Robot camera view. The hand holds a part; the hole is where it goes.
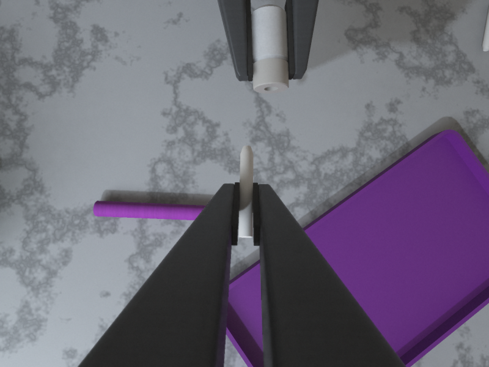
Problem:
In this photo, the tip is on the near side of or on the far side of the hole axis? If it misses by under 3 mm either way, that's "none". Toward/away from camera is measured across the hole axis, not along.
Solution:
none
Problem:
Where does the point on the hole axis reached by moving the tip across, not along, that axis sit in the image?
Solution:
[273, 145]
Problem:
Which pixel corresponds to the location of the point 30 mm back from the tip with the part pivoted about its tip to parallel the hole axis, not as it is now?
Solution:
[249, 222]
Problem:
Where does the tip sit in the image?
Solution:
[246, 147]
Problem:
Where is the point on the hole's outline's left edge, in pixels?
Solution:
[264, 89]
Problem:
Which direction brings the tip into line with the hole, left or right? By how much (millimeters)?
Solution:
Right, 10.4 mm
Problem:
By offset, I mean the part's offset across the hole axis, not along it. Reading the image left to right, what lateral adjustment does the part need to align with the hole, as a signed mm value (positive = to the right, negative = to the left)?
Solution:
+10.4 mm
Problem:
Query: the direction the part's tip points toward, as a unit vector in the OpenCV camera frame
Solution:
[0.02, -0.97, 0.26]
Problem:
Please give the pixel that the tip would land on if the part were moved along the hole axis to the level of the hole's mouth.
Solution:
[245, 90]
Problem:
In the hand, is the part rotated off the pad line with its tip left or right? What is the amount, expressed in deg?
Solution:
0.0°
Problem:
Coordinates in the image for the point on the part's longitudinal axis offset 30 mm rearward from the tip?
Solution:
[245, 222]
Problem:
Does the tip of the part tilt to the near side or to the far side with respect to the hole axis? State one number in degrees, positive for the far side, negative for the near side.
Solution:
14.0
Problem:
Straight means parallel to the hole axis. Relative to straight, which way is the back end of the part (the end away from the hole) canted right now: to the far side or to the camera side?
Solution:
Camera side
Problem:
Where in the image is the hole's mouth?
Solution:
[271, 88]
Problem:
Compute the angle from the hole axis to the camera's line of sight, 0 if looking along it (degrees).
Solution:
73.6°
